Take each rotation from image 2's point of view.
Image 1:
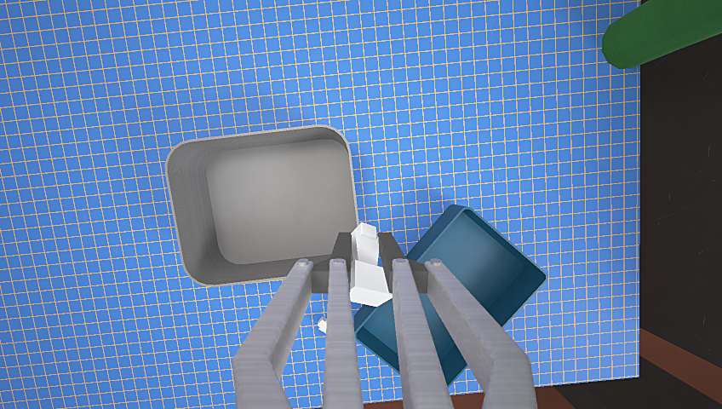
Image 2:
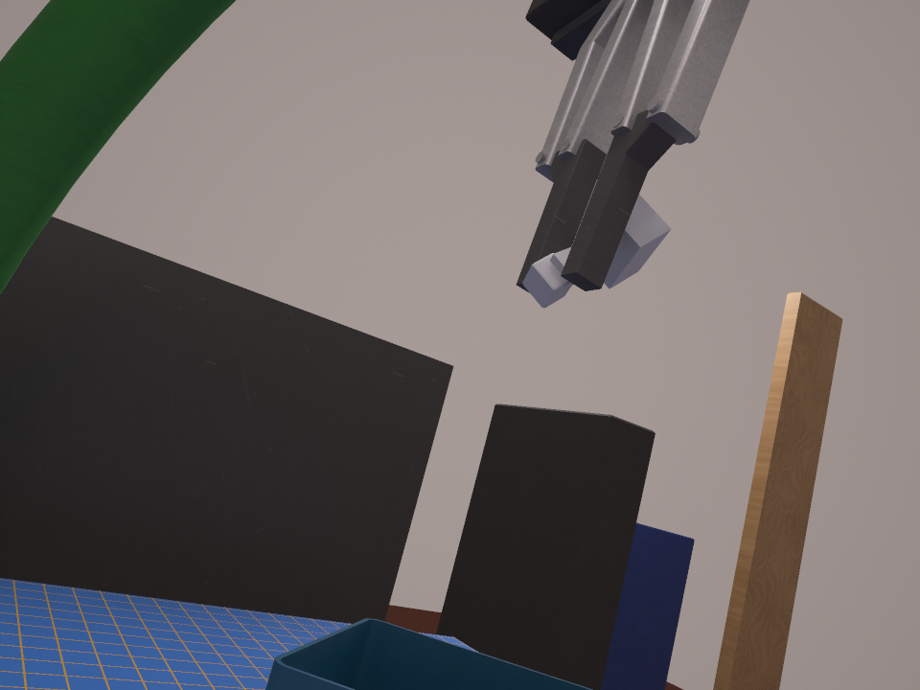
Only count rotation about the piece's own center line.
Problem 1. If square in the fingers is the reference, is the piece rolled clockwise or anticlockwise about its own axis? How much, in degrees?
anticlockwise, 29°
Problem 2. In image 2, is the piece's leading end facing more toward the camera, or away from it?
toward
